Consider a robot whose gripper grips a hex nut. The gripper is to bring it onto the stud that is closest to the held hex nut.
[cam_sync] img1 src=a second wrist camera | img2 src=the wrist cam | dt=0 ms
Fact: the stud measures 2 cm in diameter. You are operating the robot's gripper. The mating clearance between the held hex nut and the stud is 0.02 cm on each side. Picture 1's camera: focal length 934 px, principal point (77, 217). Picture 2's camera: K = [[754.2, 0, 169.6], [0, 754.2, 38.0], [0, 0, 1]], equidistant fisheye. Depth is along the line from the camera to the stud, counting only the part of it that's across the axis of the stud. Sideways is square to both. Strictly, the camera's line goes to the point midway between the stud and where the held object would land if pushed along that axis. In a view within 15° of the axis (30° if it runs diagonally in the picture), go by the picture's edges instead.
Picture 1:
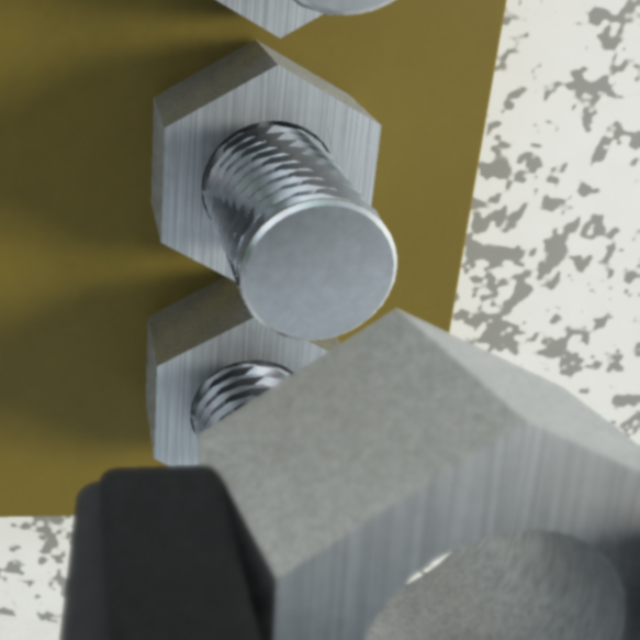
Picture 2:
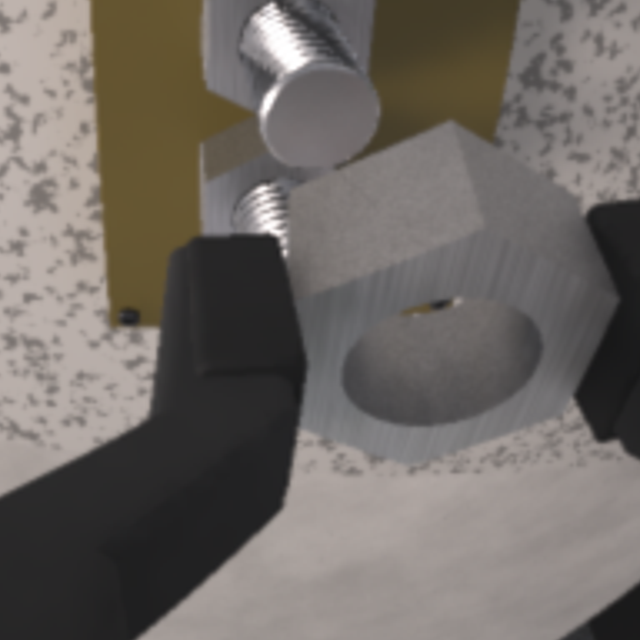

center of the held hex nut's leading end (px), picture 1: (376, 501)
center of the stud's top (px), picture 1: (319, 274)
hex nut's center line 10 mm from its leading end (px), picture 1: (438, 582)
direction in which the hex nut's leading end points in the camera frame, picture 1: [-0.17, -0.33, 0.93]
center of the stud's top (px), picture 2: (321, 120)
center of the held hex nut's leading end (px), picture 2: (422, 254)
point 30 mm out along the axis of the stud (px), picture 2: (367, 238)
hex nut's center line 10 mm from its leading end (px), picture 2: (434, 317)
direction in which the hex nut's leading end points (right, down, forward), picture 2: [0.13, -0.44, 0.89]
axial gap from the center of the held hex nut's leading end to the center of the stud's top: 37 mm
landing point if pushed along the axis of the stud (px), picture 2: (350, 102)
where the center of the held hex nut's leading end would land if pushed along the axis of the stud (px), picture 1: (281, 296)

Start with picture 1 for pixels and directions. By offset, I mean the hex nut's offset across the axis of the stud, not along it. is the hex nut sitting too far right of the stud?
no

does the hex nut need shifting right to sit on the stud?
yes

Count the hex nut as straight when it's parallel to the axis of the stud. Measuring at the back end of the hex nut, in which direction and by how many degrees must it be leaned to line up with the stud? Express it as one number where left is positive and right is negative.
+9°

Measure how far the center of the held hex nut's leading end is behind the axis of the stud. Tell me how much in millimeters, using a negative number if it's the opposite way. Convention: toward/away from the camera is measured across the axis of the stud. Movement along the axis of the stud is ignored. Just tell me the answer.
0

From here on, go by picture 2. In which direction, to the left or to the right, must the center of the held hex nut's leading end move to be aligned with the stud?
left

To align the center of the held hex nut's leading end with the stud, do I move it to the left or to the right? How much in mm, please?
5 mm left
